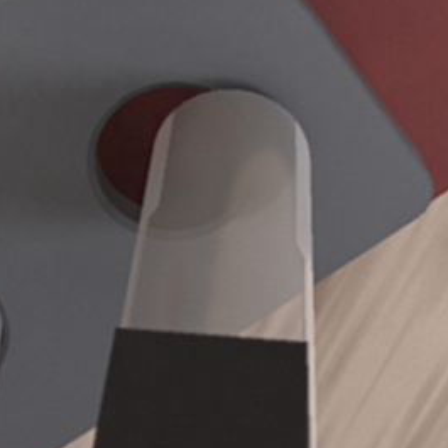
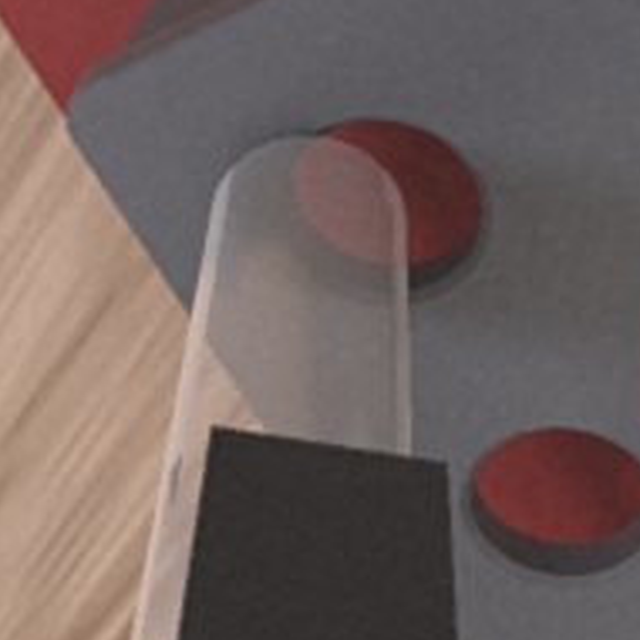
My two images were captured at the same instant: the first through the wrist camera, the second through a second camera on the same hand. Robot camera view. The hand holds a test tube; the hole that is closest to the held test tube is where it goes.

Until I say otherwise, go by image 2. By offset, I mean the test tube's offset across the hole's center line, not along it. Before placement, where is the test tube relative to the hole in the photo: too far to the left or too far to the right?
It's too far to the left.
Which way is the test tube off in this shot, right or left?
It's off to the left.
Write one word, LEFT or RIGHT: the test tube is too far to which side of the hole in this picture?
LEFT
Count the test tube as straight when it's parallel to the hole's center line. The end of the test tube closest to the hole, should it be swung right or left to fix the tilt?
It should be swung right.
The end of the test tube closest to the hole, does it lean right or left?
It leans left.
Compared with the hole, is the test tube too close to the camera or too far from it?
Too far
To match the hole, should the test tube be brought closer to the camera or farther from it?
Closer
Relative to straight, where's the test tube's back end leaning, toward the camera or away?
It's leaning toward the camera.
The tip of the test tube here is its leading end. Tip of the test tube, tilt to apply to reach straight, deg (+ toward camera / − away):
4°
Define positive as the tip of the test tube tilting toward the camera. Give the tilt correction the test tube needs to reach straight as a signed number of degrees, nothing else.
4
